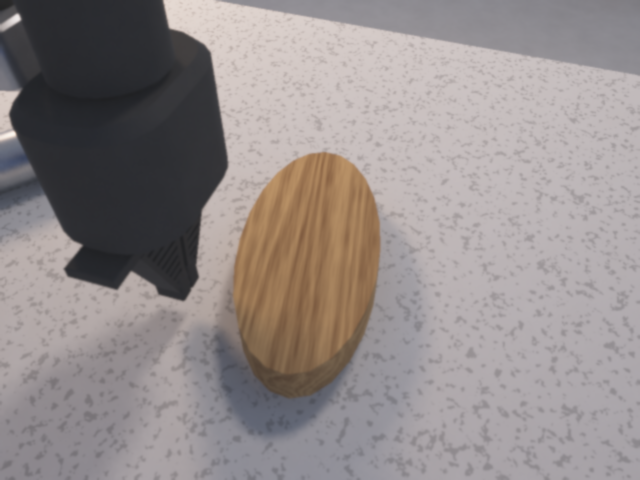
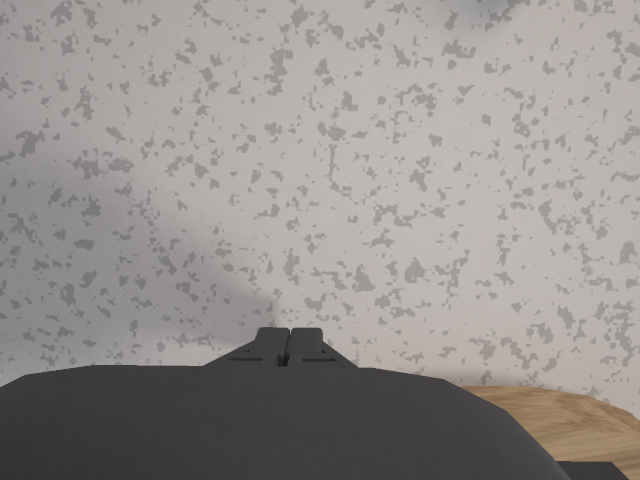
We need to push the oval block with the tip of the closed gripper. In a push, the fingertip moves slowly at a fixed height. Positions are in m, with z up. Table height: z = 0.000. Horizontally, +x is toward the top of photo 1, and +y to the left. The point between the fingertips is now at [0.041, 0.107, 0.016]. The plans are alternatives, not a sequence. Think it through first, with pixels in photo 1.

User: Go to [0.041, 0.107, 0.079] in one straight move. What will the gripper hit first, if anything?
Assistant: Path of the gripper's tip: [179, 285] to [151, 196]
Height above the table: 0.016 m to 0.079 m
Nothing is in the way.
Answer: Nothing

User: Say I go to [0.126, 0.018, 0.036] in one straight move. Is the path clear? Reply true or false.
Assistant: Path of the gripper's tip: [179, 285] to [345, 151]
Height above the table: 0.016 m to 0.036 m
After 0.028 m, a finger hits the oval block at [239, 241].
Answer: false

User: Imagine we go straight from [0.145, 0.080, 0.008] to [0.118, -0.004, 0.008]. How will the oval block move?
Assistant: Center of mass: [309, 257]
Path: [249, 168] to [380, 195]
Looking along the push, its line passes 0.065 m left of the center of mass.
Pushing on the left turns it clockwise.
Answer: It slides, and turns clockwise by about 35° (seen from above).
